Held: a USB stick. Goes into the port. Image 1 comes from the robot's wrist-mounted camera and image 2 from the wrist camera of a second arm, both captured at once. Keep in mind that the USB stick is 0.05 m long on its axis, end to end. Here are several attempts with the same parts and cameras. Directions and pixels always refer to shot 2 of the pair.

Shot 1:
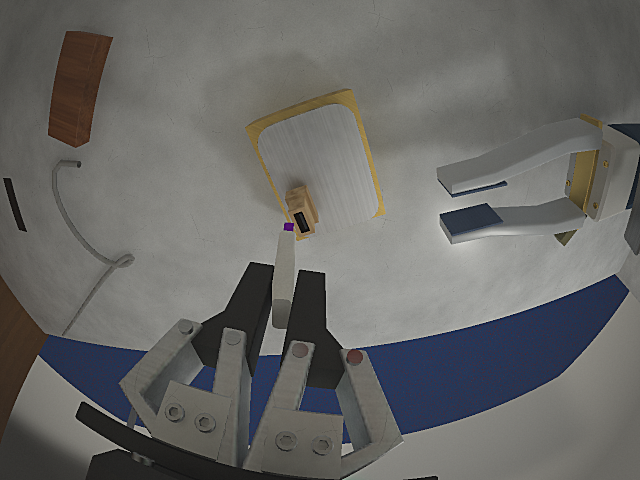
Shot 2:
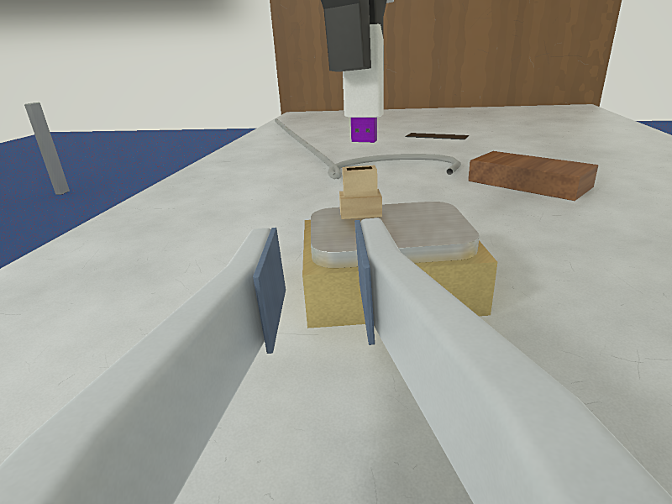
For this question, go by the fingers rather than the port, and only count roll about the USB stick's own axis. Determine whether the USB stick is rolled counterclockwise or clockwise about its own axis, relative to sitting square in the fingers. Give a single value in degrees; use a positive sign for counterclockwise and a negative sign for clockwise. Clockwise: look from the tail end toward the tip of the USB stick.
0
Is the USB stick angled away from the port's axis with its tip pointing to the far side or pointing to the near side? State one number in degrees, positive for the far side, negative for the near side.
0
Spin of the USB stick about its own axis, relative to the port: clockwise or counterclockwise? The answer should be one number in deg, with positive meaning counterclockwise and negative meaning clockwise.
-25
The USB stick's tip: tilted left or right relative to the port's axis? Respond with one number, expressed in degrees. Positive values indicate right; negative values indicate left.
0
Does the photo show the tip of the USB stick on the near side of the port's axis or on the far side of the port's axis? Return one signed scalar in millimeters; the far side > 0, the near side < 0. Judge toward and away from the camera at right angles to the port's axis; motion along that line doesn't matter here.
5.7
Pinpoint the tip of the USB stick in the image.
(364, 141)

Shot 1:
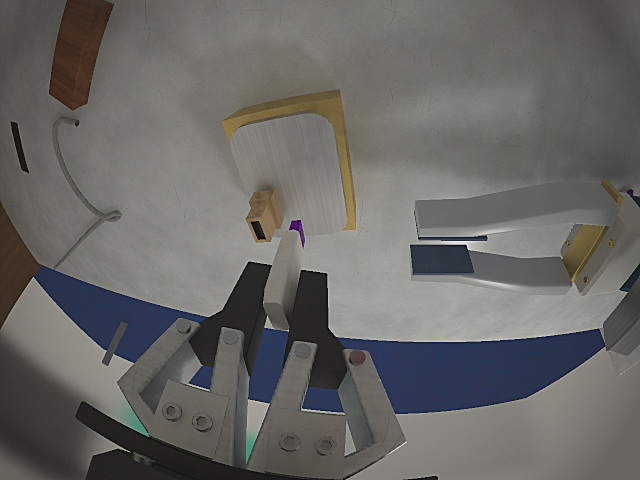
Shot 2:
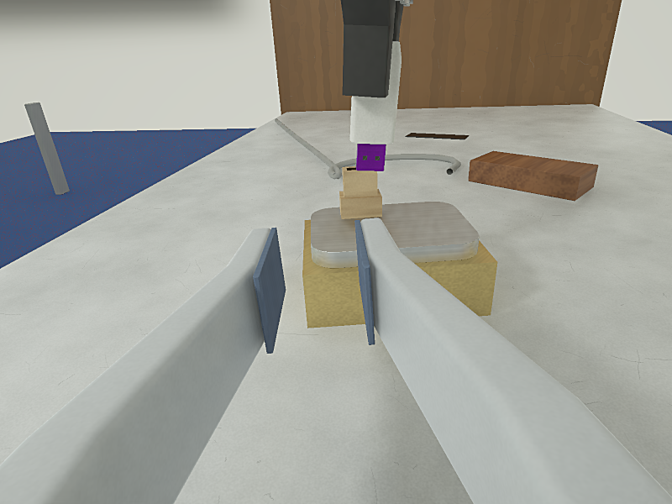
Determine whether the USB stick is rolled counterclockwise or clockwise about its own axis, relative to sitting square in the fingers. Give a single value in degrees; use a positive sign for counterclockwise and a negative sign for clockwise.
14
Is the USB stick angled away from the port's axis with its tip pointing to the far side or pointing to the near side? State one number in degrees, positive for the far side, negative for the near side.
1
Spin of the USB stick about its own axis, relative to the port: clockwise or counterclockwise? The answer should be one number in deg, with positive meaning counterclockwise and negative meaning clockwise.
-2
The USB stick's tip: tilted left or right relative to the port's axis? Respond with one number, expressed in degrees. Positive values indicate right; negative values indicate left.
-5
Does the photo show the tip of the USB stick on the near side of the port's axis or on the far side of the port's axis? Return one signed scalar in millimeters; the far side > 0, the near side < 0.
-23.1
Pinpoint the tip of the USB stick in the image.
(369, 169)

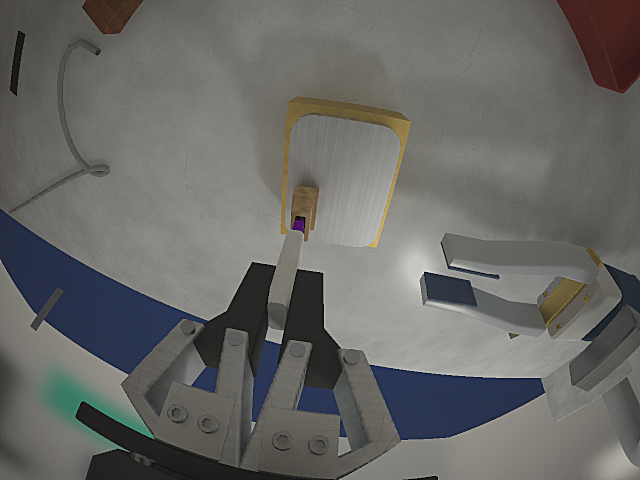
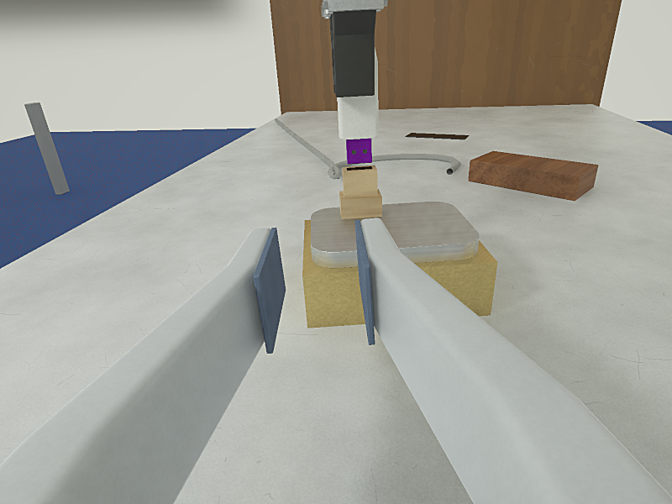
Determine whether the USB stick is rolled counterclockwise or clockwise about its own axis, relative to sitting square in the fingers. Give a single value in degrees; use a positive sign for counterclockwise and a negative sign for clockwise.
0
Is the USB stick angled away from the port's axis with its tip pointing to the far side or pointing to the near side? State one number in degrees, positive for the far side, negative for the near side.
0
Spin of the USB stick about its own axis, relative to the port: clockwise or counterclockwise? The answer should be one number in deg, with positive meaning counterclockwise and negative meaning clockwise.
0
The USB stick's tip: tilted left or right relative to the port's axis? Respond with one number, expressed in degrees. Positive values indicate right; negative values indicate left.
0
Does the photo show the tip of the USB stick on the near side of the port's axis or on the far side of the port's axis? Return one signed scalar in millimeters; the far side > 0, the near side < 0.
0.0
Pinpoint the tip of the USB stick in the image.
(359, 162)
